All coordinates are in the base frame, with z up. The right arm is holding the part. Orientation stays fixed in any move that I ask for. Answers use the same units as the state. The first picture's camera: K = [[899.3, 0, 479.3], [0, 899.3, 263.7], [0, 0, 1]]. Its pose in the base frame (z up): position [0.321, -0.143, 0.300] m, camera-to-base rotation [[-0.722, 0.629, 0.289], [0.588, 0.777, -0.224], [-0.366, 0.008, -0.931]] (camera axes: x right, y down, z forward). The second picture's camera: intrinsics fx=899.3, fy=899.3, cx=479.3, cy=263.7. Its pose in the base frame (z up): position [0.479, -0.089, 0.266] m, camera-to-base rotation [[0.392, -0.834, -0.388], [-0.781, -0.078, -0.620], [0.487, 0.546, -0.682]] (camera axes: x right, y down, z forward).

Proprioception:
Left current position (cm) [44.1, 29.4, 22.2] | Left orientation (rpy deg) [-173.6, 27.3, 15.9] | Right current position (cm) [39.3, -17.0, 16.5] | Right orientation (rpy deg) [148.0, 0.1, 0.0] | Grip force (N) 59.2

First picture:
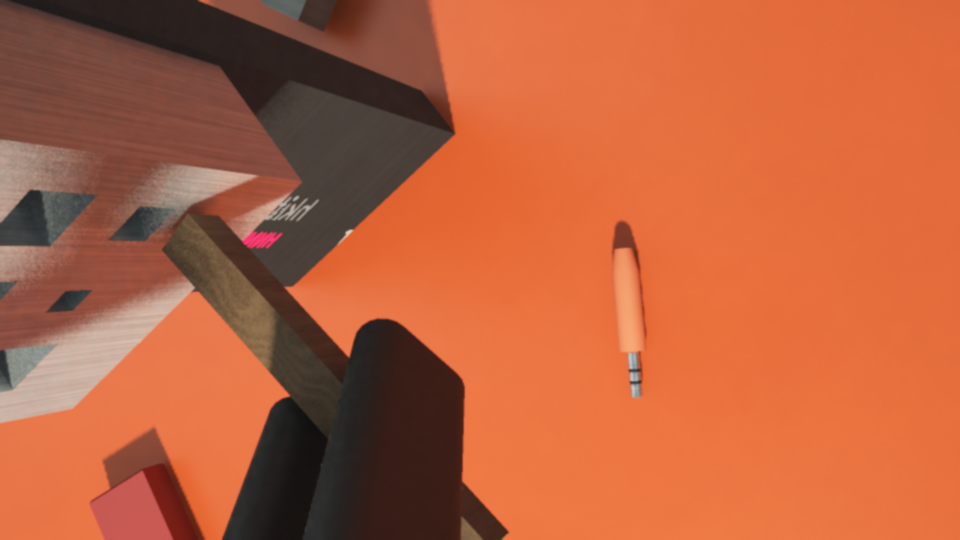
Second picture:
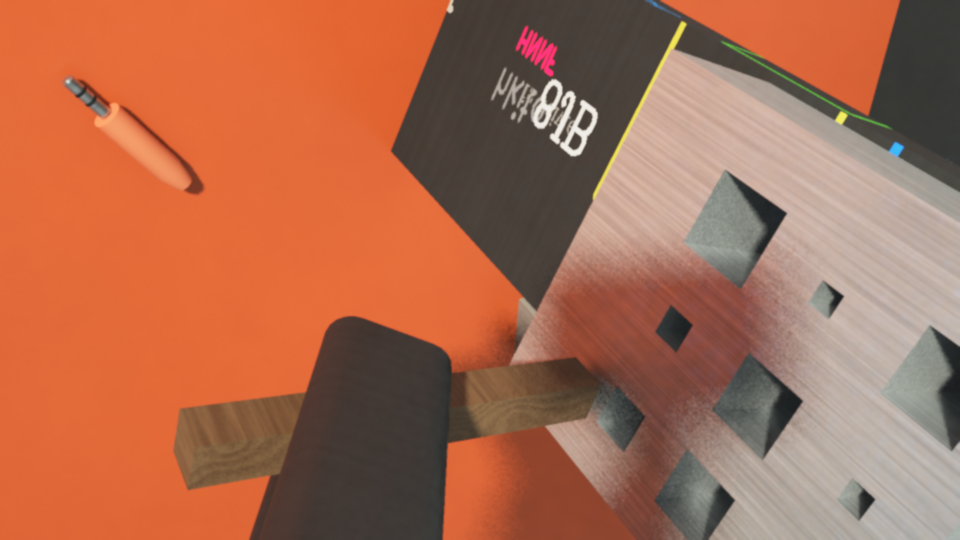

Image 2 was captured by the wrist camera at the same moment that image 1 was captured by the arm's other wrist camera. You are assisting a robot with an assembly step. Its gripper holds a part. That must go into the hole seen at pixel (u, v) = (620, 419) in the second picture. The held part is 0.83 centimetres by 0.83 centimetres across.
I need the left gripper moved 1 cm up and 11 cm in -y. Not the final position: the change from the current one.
[0.0, -11.0, 1.0]
